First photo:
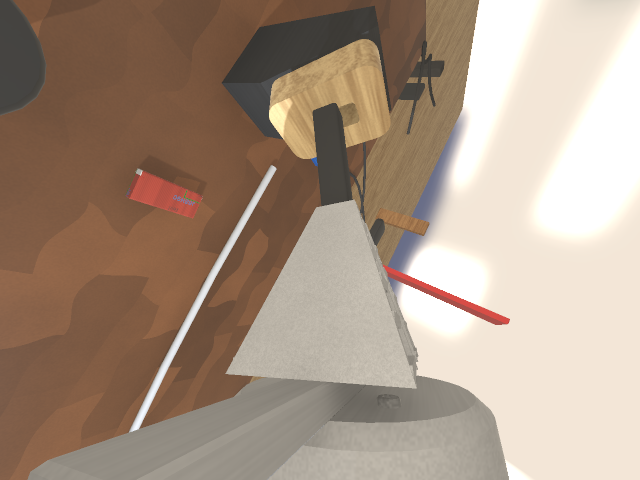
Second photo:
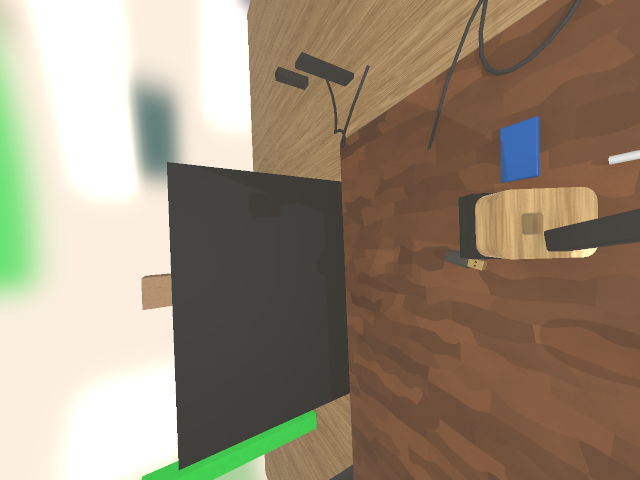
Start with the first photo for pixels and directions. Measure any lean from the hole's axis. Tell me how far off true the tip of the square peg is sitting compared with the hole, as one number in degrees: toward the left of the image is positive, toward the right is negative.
3°
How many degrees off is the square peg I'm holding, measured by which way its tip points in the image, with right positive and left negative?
-3°
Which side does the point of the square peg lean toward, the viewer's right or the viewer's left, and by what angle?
The viewer's left, 3°
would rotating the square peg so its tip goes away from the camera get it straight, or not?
yes
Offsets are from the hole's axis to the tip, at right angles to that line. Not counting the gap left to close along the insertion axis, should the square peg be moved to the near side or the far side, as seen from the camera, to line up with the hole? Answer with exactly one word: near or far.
far
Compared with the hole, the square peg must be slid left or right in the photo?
Right
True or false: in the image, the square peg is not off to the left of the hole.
False
